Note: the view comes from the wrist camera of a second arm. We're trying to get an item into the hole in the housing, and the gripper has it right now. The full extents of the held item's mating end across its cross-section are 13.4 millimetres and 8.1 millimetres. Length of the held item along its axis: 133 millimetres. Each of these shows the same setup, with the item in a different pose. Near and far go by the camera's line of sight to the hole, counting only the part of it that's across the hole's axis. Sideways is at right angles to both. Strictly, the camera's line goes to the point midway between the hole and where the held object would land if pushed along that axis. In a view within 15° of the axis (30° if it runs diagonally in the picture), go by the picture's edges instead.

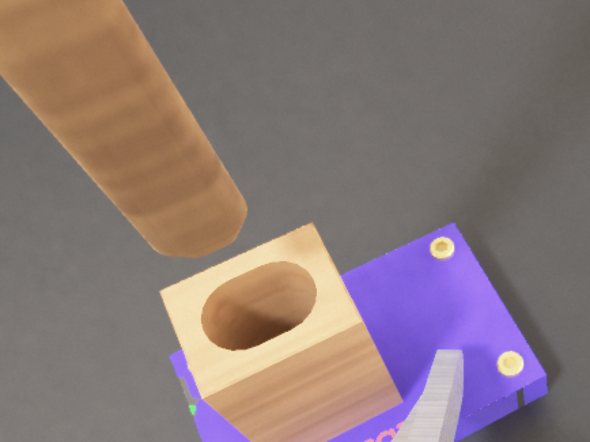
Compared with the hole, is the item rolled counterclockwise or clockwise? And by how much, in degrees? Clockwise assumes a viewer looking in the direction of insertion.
0.0 degrees
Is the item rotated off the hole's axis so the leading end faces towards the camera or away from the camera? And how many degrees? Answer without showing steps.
0.0 degrees
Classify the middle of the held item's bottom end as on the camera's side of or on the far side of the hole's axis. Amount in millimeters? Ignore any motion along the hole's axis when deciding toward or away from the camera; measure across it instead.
0.0 mm
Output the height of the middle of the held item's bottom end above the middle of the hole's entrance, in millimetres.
20.2

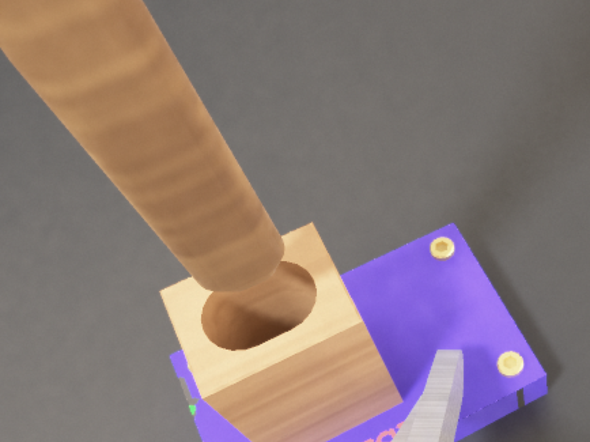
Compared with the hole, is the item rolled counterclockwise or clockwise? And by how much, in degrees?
0.0 degrees
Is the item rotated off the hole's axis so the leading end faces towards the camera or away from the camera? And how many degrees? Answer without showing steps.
0.2 degrees towards
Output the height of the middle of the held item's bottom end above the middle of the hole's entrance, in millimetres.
10.3

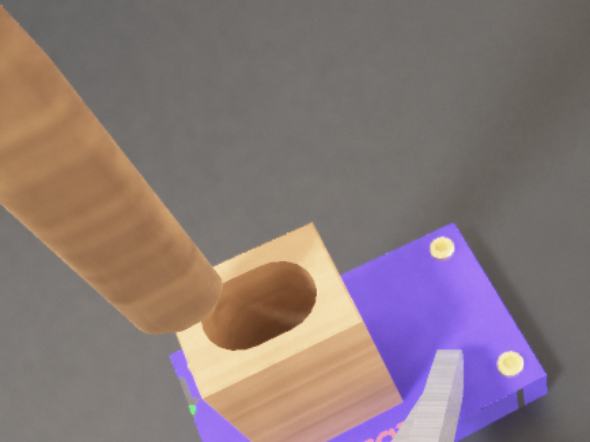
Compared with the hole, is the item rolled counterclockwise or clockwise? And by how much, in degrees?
4.6 degrees counterclockwise
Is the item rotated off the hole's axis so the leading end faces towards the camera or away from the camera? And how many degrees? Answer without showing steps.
0.0 degrees
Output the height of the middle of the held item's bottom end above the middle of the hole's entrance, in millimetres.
8.1
